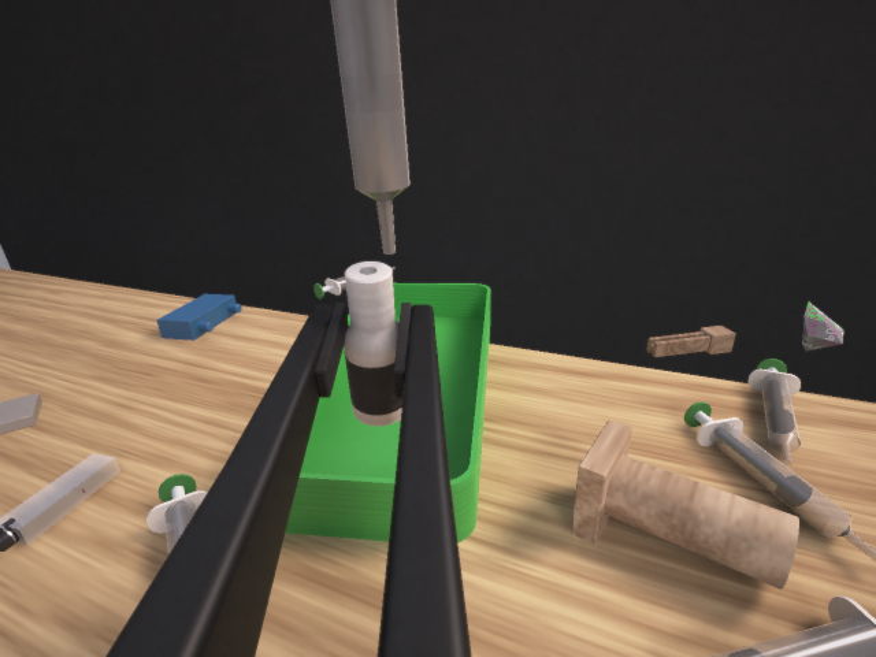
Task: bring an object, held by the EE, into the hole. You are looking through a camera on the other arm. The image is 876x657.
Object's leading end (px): (389, 252)
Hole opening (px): (368, 270)
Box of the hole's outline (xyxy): [359, 266, 377, 274]
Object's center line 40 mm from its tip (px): (369, 56)
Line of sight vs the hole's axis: 64.0°
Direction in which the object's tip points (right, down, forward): [0.05, 0.87, 0.50]
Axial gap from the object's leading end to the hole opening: 3.0 mm
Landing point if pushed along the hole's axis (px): (390, 264)
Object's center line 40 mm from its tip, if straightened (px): (376, 56)
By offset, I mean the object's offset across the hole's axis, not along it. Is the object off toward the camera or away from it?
away
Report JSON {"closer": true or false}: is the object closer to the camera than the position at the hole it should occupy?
{"closer": false}
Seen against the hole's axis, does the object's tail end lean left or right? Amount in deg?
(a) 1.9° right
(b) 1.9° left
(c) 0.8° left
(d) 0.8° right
b
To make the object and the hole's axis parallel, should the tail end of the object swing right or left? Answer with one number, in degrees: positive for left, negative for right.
-1.9
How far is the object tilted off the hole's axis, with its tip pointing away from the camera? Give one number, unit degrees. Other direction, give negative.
-3.9
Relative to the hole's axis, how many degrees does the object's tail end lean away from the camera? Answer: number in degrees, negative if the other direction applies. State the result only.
3.9
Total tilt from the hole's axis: 4.3°
